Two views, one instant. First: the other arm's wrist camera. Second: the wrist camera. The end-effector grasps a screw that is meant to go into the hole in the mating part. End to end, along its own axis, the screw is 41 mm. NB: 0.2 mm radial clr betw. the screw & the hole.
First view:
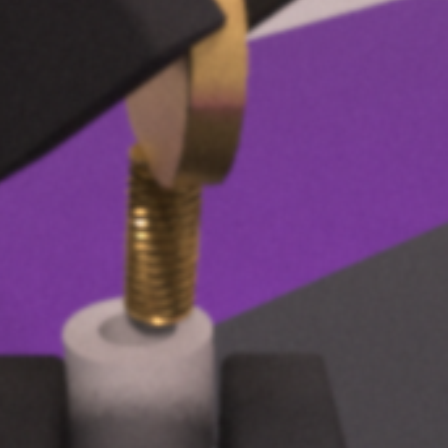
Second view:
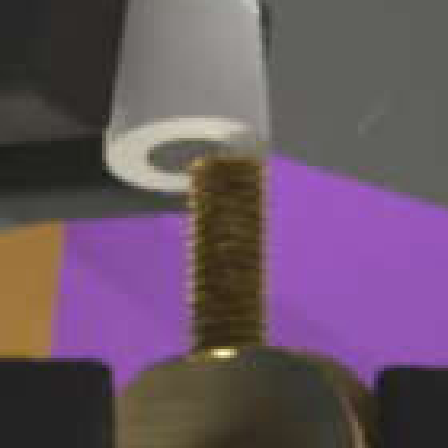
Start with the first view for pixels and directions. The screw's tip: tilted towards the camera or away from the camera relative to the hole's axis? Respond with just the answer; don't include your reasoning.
away

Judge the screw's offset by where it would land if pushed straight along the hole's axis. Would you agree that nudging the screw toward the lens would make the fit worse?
No

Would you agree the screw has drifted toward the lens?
No

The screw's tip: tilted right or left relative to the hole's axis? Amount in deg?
left, 4 degrees

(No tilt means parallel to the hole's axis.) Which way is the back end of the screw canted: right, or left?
It's canted right.
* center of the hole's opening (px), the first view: (137, 328)
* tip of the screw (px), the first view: (158, 306)
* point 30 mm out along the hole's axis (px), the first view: (124, 48)
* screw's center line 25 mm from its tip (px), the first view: (170, 89)
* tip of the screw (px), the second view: (228, 166)
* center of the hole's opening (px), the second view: (189, 156)
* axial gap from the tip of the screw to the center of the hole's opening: 1.0 mm
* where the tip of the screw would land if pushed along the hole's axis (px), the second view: (227, 156)
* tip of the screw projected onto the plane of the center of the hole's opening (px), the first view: (158, 314)

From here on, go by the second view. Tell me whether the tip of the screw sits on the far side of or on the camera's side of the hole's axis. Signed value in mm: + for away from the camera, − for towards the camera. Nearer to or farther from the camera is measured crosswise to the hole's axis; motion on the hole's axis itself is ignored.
0.5
